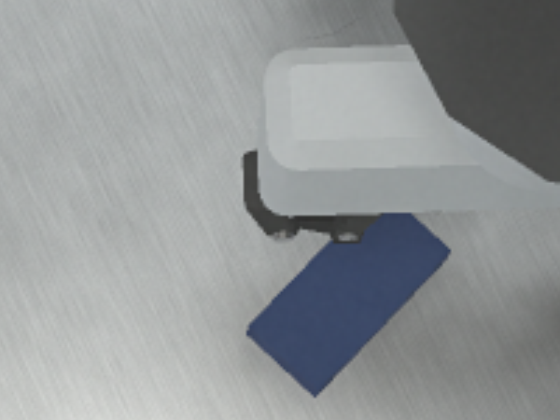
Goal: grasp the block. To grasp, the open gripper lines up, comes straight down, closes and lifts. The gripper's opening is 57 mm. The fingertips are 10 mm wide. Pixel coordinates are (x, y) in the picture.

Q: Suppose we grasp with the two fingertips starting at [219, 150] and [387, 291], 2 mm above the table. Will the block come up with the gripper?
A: No
